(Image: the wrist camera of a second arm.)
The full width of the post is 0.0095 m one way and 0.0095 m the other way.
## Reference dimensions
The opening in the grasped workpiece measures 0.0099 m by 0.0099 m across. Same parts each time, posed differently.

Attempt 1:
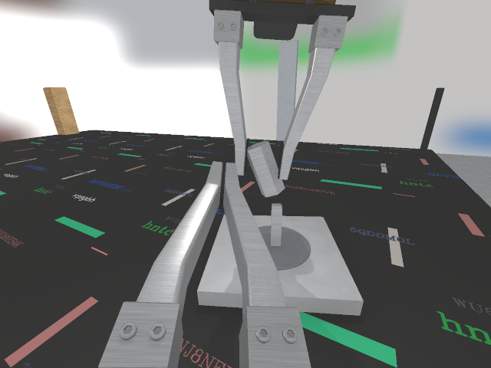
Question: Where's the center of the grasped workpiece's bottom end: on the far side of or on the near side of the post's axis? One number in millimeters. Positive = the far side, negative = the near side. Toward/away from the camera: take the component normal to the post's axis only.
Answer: -1.8
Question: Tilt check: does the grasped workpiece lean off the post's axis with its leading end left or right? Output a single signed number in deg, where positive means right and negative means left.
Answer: 20
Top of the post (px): [276, 204]

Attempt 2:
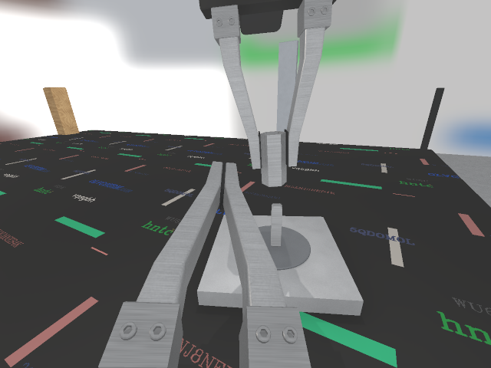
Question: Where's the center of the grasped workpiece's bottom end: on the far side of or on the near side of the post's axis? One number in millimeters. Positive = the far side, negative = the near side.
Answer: 1.7
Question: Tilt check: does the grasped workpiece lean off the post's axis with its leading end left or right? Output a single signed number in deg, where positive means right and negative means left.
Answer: 3
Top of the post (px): [276, 204]

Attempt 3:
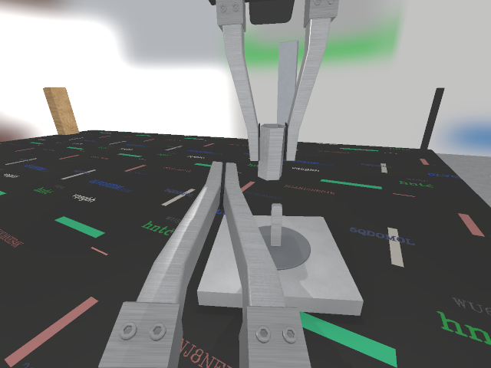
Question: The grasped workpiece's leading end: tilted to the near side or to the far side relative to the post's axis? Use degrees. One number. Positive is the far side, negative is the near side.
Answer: 3
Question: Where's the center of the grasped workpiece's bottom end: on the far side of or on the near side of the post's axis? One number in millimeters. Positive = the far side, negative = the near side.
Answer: 3.0
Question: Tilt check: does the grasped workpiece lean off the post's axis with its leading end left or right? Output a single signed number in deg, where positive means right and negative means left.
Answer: -3
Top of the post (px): [276, 204]

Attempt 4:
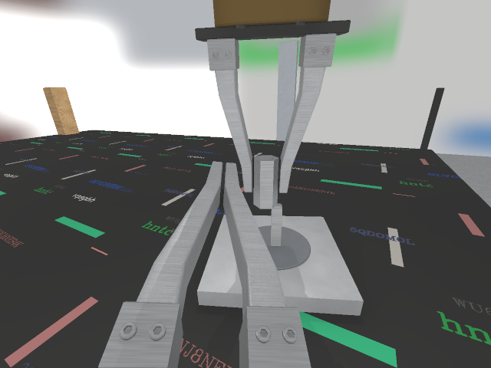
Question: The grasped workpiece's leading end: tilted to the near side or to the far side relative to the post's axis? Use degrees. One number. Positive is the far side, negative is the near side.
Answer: 0
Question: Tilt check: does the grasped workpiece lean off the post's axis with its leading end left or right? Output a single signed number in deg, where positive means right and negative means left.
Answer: 0
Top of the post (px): [276, 204]

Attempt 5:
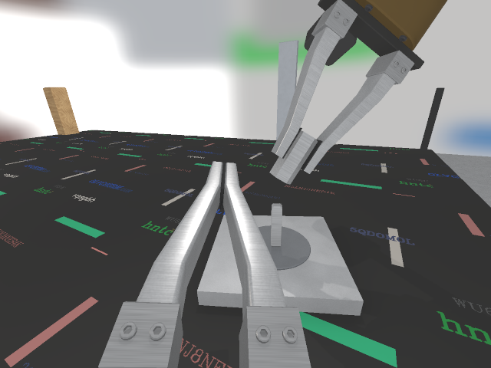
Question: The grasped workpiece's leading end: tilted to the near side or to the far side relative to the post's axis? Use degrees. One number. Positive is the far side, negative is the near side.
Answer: -13
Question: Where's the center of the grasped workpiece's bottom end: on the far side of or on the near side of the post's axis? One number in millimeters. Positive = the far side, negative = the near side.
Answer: 5.4
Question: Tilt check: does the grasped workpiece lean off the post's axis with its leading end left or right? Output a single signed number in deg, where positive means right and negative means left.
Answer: -30
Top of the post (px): [276, 204]
